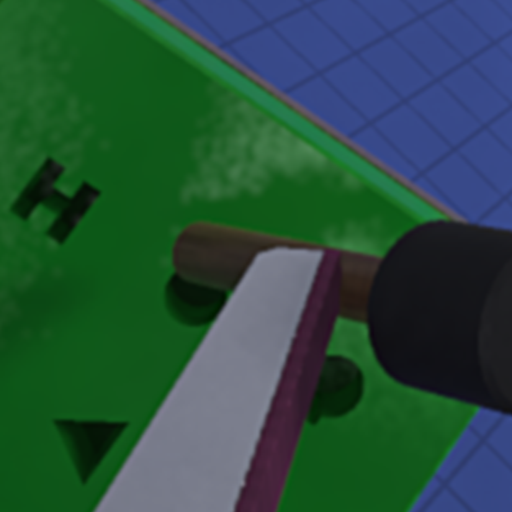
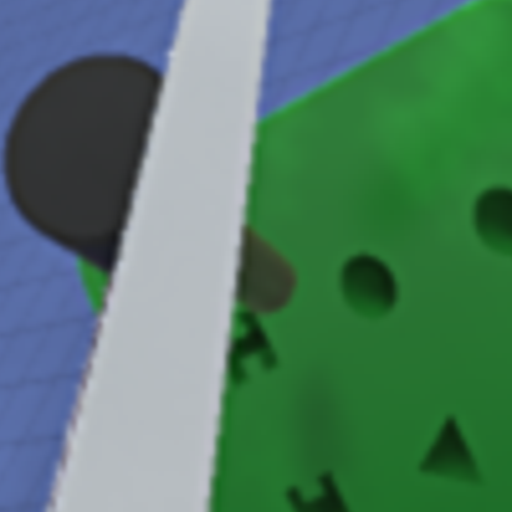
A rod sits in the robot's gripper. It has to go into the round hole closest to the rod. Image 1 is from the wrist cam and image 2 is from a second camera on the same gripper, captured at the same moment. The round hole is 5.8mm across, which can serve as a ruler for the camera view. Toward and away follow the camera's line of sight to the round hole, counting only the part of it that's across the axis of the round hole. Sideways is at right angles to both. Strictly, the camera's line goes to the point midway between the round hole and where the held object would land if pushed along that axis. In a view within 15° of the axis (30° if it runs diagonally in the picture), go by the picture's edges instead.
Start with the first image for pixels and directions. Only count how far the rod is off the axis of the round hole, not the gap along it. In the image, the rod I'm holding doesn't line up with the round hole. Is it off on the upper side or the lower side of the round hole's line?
upper
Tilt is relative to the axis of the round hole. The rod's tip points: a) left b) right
a
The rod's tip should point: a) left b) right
b
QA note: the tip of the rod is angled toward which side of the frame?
Left
